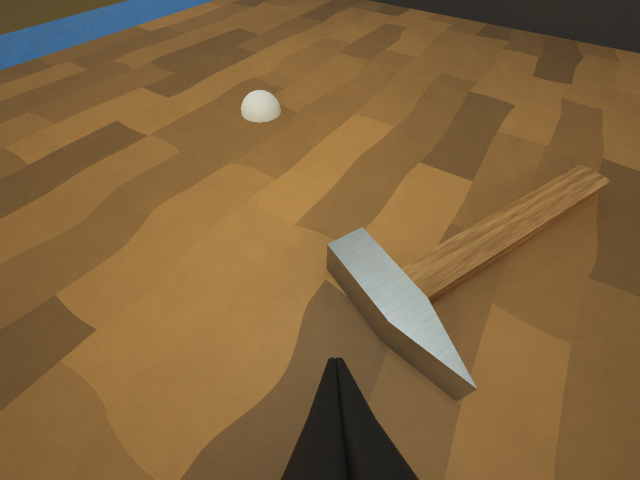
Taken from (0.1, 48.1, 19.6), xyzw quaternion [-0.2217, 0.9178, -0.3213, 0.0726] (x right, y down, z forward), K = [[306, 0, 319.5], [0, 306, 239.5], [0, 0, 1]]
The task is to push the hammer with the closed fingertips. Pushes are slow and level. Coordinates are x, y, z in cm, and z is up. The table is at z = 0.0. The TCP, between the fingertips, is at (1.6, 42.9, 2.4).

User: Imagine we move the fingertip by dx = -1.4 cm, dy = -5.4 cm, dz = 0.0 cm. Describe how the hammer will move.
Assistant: It slides along with almost no turn.

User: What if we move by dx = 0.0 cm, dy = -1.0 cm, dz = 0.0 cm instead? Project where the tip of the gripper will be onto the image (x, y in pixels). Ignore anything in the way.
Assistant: (343, 344)
